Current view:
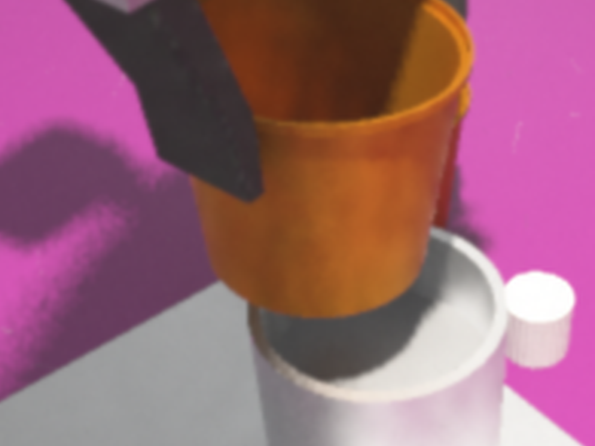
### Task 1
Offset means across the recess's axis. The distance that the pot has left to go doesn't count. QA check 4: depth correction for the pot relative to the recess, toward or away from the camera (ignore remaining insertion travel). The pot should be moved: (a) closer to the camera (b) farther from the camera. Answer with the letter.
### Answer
a
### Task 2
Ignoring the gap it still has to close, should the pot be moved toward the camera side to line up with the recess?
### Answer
Yes
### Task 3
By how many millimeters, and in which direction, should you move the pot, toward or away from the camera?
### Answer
11.4 mm toward the camera
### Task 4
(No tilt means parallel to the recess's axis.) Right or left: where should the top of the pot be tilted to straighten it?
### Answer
left
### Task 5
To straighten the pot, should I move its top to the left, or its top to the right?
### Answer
Top to the left
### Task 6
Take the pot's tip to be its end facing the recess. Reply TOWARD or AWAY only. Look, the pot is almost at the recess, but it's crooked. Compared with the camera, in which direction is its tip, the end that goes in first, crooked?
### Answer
TOWARD
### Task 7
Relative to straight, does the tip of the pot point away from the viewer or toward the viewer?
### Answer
toward
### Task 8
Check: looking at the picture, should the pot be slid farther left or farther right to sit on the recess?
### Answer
Farther right
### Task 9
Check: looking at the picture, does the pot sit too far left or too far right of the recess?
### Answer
Too far left
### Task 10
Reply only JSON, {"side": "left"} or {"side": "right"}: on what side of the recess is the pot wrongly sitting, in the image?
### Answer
{"side": "left"}
